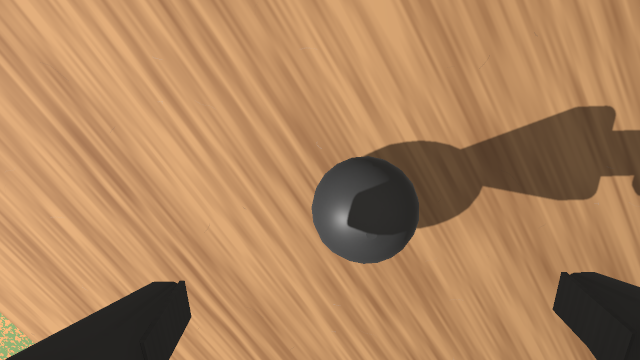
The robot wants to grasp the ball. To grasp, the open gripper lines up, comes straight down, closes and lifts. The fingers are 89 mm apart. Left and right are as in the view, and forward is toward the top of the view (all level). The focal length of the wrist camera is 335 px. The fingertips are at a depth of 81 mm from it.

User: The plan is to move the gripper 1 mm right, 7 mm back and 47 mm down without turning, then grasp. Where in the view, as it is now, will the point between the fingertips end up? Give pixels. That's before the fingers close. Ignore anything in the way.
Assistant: [356, 229]

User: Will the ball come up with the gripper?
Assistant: No

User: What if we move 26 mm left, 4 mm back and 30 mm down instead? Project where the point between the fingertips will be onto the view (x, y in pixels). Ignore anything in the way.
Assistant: [280, 246]

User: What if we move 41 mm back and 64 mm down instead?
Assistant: [347, 279]

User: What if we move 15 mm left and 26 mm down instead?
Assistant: [312, 241]

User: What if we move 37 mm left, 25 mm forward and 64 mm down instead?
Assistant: [260, 139]

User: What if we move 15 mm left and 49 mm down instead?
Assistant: [314, 212]

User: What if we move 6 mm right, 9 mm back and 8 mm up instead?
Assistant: [400, 348]
